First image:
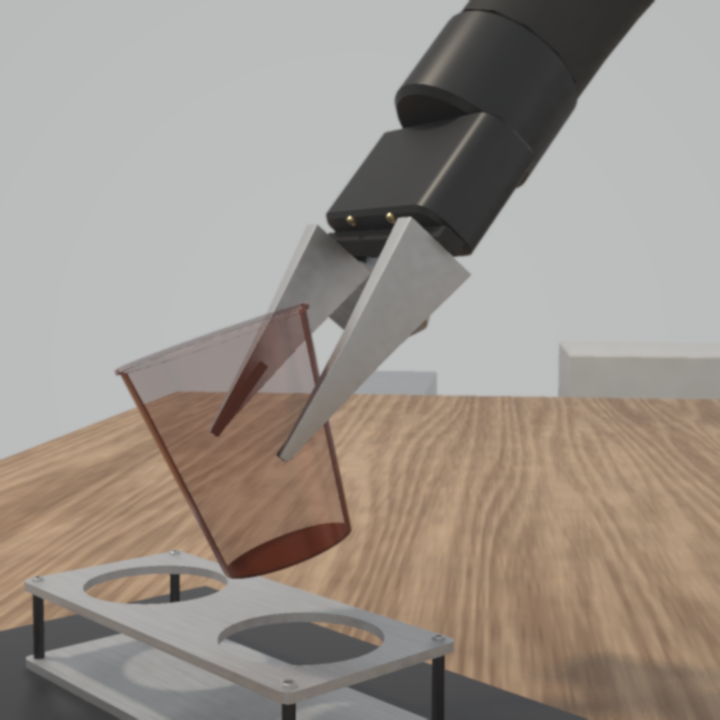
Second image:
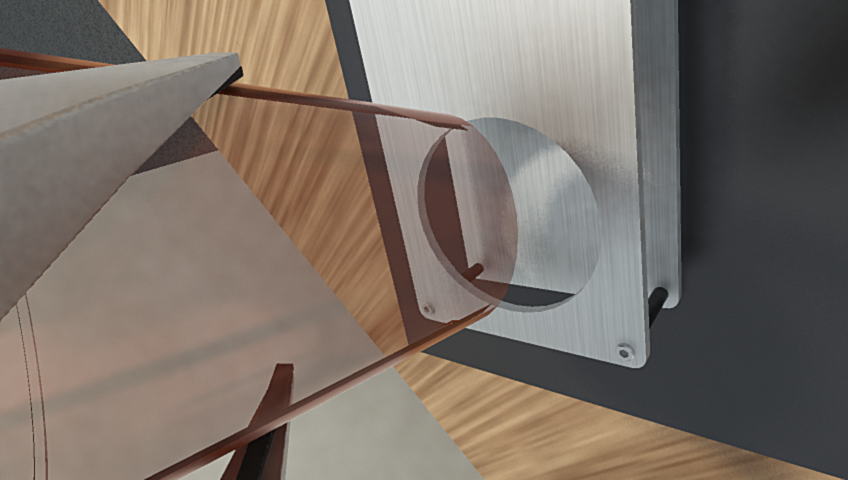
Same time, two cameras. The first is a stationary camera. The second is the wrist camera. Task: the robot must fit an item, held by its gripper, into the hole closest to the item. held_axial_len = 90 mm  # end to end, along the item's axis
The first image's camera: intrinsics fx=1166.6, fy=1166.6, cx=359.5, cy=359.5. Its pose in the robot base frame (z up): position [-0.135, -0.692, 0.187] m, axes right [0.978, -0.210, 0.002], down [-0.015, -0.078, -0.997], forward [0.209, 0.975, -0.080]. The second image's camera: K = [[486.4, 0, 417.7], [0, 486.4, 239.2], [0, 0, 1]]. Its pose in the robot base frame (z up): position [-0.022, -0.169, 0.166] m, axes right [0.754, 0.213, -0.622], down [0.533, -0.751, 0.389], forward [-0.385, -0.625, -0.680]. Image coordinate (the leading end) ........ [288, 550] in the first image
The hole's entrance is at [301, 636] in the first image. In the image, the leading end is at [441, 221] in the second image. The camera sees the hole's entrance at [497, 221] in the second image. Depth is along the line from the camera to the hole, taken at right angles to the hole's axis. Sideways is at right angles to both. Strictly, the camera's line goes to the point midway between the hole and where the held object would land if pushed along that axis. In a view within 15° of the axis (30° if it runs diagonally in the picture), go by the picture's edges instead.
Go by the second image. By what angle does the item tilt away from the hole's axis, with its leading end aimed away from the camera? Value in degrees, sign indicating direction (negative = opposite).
-7
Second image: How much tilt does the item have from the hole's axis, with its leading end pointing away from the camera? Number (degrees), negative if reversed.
-7
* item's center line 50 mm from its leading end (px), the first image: [246, 432]
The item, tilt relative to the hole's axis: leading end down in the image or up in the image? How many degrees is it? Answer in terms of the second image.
down, 18 degrees
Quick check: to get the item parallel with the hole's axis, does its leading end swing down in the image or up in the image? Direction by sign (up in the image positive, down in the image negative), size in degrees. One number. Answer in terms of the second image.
18
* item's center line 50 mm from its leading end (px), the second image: [241, 256]
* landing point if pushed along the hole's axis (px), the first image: [288, 627]
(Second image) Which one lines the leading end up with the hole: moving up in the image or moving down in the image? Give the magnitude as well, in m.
down, 0.009 m
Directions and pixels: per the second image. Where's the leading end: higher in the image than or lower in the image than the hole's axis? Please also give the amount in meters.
higher, 0.009 m
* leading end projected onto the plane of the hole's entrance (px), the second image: [503, 183]
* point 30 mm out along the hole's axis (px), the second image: [441, 261]
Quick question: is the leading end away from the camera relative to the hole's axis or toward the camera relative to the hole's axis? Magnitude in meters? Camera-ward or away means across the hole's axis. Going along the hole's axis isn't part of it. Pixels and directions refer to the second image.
toward, 0.010 m
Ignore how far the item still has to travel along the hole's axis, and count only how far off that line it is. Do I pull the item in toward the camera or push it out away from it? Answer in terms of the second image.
Push it out away from the camera, 10 mm.
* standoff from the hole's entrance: 0.031 m
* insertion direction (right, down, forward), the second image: [0.62, -0.39, 0.68]
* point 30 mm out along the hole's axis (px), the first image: [301, 560]
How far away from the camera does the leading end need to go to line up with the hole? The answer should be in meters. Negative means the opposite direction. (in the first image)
-0.012
